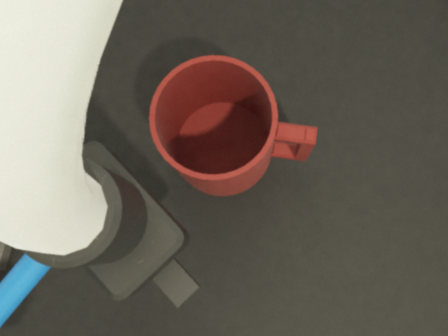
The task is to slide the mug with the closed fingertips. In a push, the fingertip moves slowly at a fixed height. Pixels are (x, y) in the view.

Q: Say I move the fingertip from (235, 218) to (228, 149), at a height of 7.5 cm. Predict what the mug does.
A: It slides along with almost no turn.
